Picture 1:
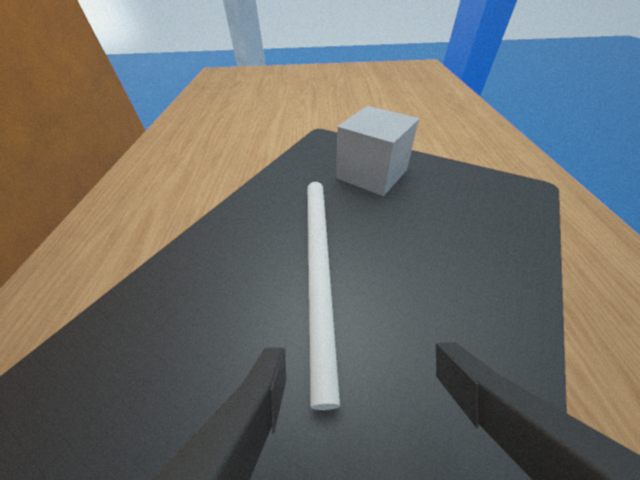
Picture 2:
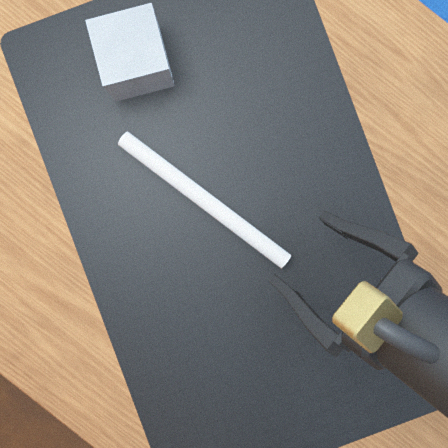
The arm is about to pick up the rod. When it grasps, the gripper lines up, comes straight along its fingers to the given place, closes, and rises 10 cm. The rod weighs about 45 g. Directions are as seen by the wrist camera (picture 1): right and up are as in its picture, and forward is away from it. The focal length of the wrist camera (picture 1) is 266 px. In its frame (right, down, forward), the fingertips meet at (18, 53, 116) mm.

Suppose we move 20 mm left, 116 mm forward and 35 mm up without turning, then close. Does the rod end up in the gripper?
Yes

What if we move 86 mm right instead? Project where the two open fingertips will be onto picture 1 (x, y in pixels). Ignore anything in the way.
(484, 364) and (634, 359)

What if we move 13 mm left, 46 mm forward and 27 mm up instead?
(274, 284) and (381, 281)

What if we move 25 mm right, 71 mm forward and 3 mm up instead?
(335, 312) and (428, 310)

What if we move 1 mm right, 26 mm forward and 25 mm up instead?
(294, 294) and (417, 290)

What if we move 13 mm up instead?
(285, 334) and (435, 330)

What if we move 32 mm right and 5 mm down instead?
(358, 374) and (508, 370)

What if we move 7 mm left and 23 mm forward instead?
(278, 343) and (403, 340)

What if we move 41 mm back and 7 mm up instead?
(268, 405) and (500, 399)
